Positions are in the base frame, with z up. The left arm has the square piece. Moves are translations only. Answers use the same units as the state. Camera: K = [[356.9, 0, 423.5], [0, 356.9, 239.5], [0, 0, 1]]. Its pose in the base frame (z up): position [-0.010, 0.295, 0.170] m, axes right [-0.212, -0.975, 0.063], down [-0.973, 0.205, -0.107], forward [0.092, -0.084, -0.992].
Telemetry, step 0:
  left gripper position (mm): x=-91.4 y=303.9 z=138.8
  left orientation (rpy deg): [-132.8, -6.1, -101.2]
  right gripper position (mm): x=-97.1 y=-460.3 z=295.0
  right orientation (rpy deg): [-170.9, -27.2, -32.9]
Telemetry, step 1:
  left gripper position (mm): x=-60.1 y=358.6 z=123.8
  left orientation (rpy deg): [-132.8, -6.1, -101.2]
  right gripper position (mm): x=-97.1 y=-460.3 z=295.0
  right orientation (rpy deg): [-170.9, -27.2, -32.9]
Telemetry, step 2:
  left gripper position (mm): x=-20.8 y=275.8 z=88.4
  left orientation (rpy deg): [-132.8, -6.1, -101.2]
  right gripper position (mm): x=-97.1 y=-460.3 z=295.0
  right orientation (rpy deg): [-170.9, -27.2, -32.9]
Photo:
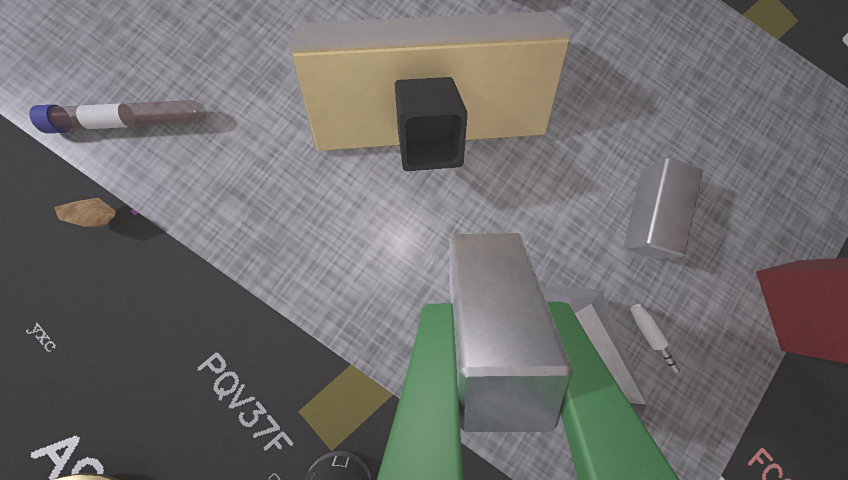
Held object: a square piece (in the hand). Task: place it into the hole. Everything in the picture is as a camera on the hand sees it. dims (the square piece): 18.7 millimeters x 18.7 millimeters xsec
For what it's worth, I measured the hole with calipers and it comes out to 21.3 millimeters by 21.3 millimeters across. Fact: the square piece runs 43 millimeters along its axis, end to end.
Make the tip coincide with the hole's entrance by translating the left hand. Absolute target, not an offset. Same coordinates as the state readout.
x=27.8 y=276.0 z=53.1
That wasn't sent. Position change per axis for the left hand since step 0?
x=70.6 y=-28.1 z=-50.4
